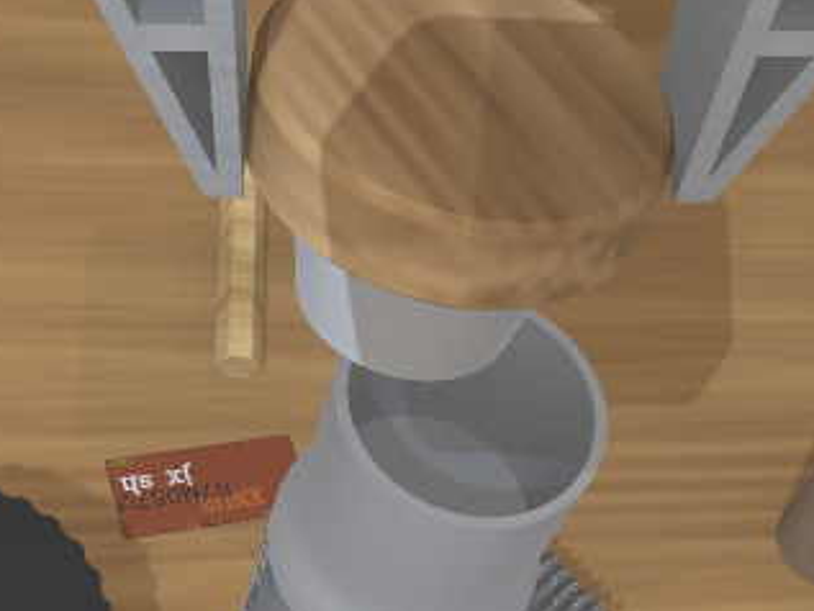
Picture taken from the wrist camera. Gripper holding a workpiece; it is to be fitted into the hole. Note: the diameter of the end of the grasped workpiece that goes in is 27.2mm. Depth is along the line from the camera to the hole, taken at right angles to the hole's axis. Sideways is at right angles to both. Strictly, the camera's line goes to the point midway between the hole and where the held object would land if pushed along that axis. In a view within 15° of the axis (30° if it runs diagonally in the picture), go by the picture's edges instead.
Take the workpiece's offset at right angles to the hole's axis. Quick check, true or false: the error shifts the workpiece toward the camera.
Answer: False
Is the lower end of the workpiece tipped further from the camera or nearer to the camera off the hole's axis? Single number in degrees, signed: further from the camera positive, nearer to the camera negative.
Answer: -9
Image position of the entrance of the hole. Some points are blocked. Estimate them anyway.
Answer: (472, 404)
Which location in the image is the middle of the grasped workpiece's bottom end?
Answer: (405, 298)
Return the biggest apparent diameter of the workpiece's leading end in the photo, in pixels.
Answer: 222 px
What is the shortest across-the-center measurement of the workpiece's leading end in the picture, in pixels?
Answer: 151 px
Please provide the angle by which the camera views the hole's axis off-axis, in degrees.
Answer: 38 degrees
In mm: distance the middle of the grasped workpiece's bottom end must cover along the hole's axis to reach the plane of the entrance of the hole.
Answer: 10 mm
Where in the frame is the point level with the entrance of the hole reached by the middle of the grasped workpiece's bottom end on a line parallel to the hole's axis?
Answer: (383, 360)
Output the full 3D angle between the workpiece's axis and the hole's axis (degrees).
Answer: 10 degrees
